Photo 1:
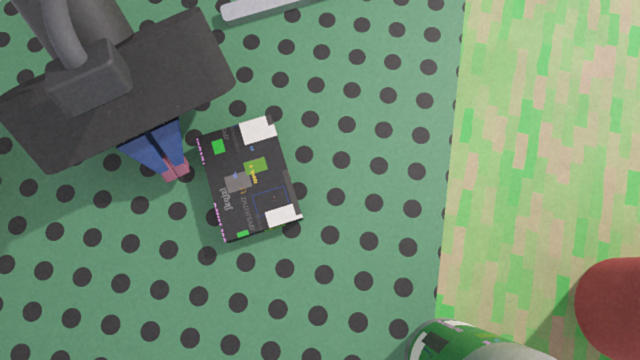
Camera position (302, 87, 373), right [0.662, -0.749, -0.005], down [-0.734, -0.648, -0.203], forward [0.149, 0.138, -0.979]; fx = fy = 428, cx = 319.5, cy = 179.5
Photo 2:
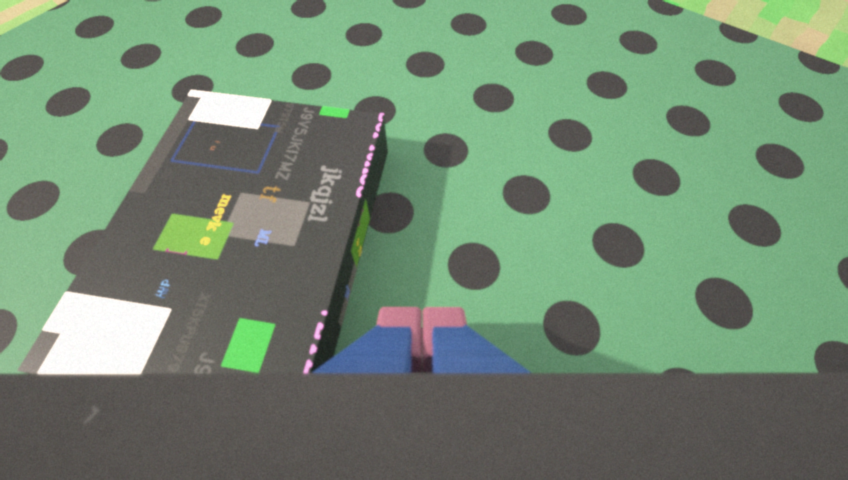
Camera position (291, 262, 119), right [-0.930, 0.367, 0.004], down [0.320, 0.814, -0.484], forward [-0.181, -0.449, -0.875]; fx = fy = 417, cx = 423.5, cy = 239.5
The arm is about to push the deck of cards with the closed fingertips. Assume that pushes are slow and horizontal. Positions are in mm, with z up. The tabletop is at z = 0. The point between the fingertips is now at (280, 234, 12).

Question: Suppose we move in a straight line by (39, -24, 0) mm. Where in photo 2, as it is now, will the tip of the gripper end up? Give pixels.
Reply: (252, 310)

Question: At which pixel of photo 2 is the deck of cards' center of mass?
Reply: (244, 236)

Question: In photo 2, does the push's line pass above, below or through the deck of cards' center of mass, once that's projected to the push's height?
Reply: Below it

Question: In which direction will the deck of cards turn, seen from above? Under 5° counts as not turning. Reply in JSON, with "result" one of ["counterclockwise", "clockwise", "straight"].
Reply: {"result": "clockwise"}
